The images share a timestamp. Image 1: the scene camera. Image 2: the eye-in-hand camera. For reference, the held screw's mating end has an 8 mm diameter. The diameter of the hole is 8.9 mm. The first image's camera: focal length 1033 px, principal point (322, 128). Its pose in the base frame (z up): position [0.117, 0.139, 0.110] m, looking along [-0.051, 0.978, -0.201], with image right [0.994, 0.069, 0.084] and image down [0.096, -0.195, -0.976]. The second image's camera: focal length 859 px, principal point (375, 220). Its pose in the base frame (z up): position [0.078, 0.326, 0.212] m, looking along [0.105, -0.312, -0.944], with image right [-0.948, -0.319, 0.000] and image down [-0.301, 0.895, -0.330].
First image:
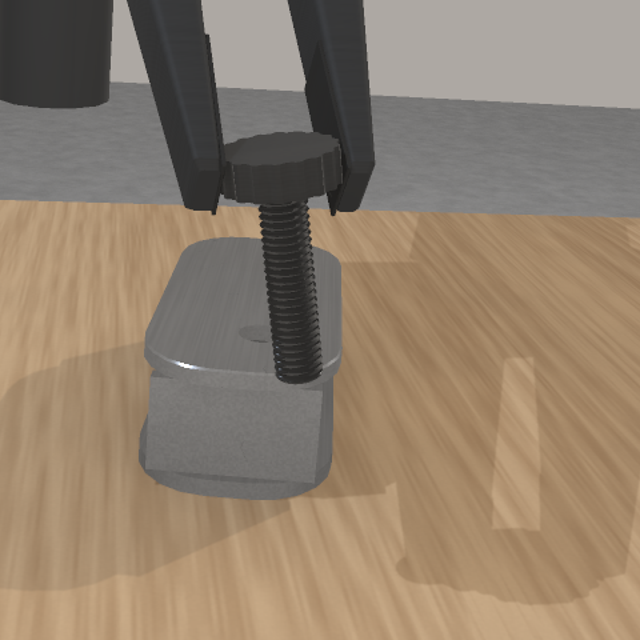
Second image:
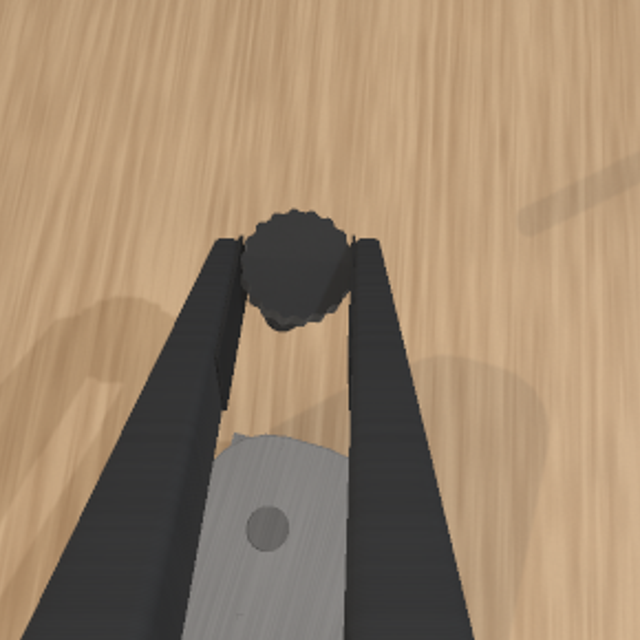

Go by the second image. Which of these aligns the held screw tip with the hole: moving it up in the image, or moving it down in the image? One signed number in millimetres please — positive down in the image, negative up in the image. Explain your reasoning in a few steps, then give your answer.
Leading end at (282, 314), hole at (267, 528)
Gap along the axis ≈ 11.3 mm
Pushed straight in, it lands at (287, 325)
Its miss has a component of 202.7 px up in the image
Scale that way ≈ 4.82 px/mm
Offset = 202.7 / 4.82 = 42.1 mm
Final answer: 42.1
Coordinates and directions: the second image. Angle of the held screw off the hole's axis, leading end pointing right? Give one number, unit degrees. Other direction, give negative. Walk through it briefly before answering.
Leading end at (282, 314)
30 mm back along its center line: (294, 275)
If it were straight, that would be at (265, 275)
The difference has a component of 29.6 px right
At about 5.72 px/mm, that's 29.6 / 5.72 = 5.2 mm
Its rear end leans asin(5.2 / 30) = 10° that way, so its leading end points left
Final answer: -10
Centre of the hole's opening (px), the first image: (260, 333)
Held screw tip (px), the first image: (299, 373)
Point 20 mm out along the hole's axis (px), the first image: (267, 239)
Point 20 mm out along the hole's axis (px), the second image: (254, 529)
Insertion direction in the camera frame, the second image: [0.00, 0.33, 0.94]
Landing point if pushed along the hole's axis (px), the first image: (294, 437)
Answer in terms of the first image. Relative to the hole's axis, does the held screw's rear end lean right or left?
Left
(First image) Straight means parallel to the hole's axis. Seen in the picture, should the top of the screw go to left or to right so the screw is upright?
right
